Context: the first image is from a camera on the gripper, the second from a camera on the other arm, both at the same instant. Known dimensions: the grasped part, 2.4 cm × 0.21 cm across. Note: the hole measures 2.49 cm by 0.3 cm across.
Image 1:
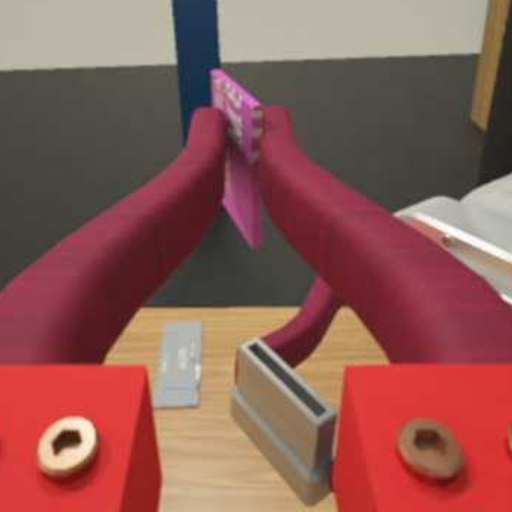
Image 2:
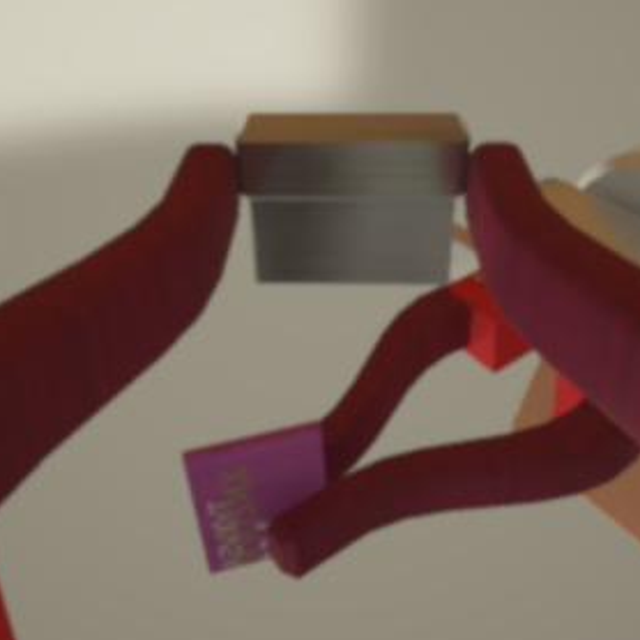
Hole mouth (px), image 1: [284, 376]
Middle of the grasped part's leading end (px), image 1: [237, 218]
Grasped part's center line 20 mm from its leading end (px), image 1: [235, 139]
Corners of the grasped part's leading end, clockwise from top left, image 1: [216, 194], [224, 193], [261, 247], [252, 249]
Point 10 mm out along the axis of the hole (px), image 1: [287, 341]
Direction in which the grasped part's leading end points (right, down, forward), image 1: [0.03, 0.89, 0.45]
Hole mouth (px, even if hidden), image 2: [351, 274]
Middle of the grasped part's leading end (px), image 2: [251, 438]
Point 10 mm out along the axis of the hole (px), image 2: [351, 330]
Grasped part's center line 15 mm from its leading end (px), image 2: [261, 496]
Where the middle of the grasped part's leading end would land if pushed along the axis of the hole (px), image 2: [238, 266]
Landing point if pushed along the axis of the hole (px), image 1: [233, 337]
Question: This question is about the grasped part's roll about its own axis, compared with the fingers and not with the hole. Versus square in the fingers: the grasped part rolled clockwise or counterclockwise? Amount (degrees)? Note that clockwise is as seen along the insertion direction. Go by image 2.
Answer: 20 deg counterclockwise
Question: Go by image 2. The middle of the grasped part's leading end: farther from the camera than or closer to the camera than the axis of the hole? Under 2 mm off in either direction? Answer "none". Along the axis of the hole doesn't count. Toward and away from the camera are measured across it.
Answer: Farther
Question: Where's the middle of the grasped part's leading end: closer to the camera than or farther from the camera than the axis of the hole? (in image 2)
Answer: Farther
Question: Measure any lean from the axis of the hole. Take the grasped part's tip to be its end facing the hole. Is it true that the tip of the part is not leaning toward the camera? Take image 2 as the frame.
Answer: No
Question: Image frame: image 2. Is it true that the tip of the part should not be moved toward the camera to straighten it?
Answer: Yes
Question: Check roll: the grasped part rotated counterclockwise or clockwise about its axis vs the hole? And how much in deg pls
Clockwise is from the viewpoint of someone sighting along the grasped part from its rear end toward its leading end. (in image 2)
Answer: 16 deg clockwise
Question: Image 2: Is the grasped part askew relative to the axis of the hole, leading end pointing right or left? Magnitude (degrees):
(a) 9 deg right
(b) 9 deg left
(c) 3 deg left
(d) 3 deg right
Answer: c
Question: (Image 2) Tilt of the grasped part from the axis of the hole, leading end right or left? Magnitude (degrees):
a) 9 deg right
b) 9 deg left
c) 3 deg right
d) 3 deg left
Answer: d
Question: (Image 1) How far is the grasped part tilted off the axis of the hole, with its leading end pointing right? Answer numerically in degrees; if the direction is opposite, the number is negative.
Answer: +2
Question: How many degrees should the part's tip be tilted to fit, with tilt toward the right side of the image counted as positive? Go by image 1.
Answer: -2°
